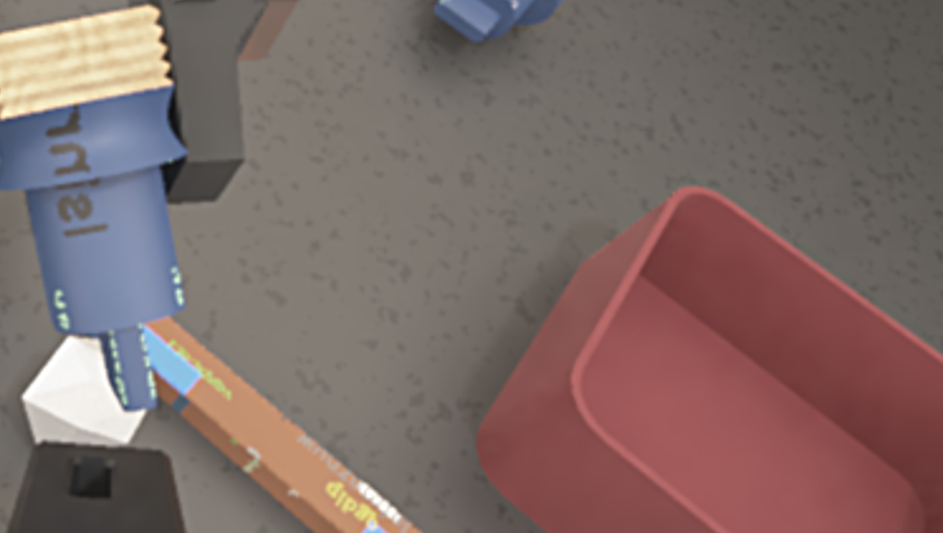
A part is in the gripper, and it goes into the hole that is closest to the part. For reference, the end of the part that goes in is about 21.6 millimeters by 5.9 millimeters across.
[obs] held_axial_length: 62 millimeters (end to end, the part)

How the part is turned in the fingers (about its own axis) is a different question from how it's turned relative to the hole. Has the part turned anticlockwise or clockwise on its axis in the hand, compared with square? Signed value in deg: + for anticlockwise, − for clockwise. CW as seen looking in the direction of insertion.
-2
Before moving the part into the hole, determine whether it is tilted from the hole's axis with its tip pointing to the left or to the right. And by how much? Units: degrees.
Right, 15 deg
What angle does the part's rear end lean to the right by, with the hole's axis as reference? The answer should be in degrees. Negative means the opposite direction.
-15
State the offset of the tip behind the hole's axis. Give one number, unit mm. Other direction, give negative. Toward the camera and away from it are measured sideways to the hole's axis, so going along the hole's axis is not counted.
6
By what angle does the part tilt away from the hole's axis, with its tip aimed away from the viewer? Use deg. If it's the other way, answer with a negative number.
5
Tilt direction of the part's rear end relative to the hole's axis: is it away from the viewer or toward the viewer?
Toward
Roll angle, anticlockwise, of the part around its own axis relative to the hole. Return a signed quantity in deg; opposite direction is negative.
8
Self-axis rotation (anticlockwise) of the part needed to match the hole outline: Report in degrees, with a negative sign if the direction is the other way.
-8
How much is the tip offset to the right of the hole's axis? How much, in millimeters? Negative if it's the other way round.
6
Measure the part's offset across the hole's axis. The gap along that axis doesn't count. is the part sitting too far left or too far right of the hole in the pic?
too far right
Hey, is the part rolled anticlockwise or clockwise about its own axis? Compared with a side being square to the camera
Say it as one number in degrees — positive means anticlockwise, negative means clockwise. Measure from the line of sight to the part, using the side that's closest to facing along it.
6
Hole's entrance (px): [91, 476]
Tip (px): [131, 394]
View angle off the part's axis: 74 deg
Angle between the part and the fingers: 25 deg
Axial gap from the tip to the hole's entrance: 13 mm
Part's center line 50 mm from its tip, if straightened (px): [152, 99]
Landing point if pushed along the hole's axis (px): [126, 470]
